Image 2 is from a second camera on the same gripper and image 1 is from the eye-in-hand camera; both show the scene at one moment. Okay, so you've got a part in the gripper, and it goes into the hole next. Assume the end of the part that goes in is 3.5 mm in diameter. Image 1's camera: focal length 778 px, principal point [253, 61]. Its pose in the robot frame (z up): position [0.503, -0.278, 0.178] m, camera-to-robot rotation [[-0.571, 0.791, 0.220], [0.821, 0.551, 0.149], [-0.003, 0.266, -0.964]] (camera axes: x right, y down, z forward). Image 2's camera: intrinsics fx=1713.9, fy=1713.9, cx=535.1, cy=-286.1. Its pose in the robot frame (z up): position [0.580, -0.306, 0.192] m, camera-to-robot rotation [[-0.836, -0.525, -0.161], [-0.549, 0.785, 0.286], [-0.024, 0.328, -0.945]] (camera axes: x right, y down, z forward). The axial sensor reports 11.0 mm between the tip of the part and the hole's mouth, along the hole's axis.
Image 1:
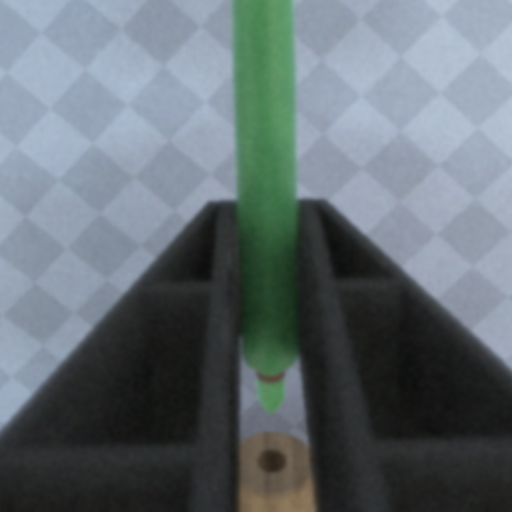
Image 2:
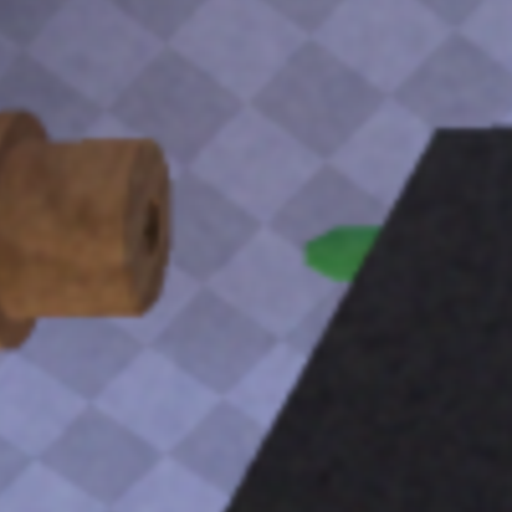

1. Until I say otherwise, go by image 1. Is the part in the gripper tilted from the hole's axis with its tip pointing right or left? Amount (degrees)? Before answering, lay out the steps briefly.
Tip at [271, 408]
30 mm back along its center line: [266, 188]
If it were straight, that would be at [269, 183]
The difference has a component of 2.4 px left
At about 8.93 px/mm, that's 2.4 / 8.93 = 0.3 mm
Its back end leans asin(0.3 / 30) = 1° that way, so its tip points right
Final answer: 1° right

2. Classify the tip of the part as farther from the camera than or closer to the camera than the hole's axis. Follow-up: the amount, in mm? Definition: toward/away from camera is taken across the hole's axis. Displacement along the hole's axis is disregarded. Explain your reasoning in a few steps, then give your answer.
Image 1: tip at [271, 408], hole at [272, 461]
Image 2: tip at [306, 253], hole at [152, 225]
Let g be the gap along the axis, d the offset away from image 1's camera, and s the offset to the right in image 1
s ≈ 0.0 mm
In image 1 it looks 5.8 mm out along the axis: 0.74 g + 0.68 d = 5.8
In image 2 it looks 9.9 mm out along the axis: 0.97 g + 0.21 d + 0.14 s = 9.9
Solving: g = 10.9 mm, d = -3.4 mm
Final answer: 3.4 mm closer

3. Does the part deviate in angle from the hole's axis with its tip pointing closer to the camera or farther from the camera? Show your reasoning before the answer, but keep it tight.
If it were straight, the part would be seen about 51° from end-on
It's seen about 48° from end-on
Its back end leans 51 - 48 = 3° closer to the camera, so its tip points farther from the camera
Final answer: Farther

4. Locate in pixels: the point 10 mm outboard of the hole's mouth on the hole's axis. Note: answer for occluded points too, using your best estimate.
[271, 396]

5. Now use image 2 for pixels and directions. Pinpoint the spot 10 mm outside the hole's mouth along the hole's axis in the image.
[299, 222]

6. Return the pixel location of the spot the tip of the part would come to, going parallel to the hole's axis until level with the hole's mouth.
[139, 257]

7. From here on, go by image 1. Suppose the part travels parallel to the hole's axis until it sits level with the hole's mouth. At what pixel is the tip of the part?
[272, 481]

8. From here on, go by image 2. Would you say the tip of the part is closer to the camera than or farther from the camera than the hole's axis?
Closer

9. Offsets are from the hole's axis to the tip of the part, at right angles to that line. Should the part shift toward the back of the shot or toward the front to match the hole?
Toward the back
